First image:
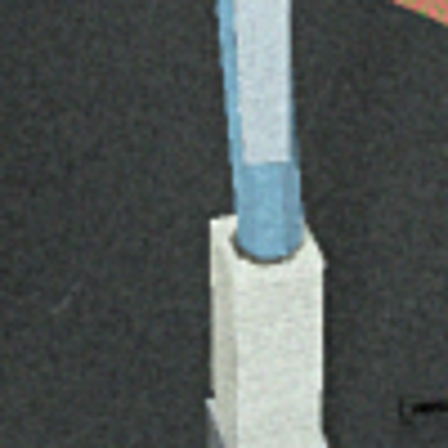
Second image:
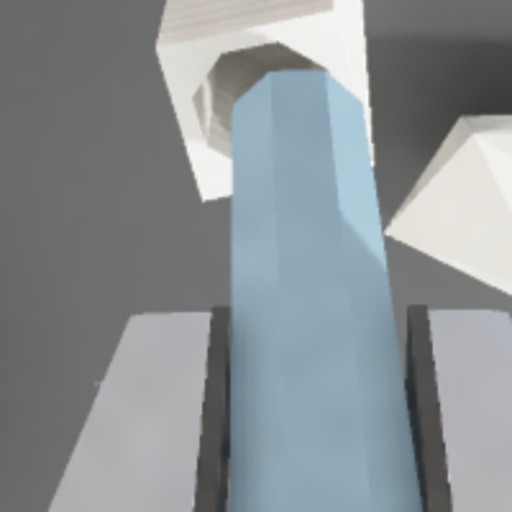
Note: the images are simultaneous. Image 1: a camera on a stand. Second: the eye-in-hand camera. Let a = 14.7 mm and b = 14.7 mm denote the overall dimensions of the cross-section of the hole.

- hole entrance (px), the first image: (266, 240)
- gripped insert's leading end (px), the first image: (270, 233)
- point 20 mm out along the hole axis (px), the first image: (266, 168)
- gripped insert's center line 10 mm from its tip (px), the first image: (267, 199)
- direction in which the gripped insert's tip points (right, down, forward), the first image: [0.08, 0.71, 0.70]
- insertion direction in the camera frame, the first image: [0.02, 0.75, 0.67]
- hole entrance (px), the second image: (266, 108)
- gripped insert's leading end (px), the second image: (297, 126)
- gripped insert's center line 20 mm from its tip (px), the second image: (306, 247)
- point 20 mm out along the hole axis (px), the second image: (260, 212)
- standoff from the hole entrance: 5 mm
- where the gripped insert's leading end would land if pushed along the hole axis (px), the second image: (298, 102)
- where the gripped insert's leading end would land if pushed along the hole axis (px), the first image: (270, 251)
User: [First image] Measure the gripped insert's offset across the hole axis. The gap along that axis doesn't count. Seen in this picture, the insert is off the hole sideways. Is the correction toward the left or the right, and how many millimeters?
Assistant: Toward the left, 1 mm
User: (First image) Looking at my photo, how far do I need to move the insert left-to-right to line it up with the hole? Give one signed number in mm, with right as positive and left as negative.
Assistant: -1 mm
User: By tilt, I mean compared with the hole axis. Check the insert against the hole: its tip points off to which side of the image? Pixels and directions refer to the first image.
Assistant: Right
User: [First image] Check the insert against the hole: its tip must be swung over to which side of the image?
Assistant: Left
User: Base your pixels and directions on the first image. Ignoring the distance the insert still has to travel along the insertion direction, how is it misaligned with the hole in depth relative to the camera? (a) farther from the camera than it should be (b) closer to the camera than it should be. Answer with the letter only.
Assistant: b
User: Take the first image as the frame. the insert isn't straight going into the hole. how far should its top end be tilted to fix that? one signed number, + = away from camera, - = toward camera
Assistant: +2.9°
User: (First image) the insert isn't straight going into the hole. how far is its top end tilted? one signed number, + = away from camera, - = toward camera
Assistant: -2.9°
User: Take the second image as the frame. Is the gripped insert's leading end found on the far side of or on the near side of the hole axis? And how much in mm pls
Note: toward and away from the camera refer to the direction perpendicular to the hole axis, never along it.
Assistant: 1 mm to the near side
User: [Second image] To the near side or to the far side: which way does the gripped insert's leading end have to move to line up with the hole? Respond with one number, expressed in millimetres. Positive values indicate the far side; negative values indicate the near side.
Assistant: 1
